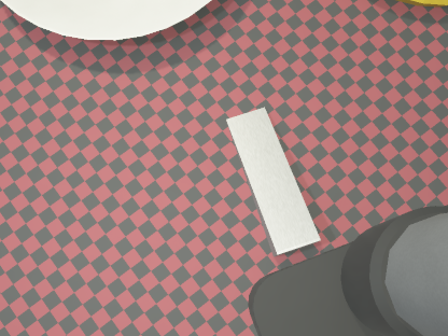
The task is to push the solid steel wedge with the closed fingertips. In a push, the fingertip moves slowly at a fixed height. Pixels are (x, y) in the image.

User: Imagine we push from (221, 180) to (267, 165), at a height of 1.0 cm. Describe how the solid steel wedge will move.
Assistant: It slides, and turns clockwise by about 20° (seen from above).

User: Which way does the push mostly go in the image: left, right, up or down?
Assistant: right
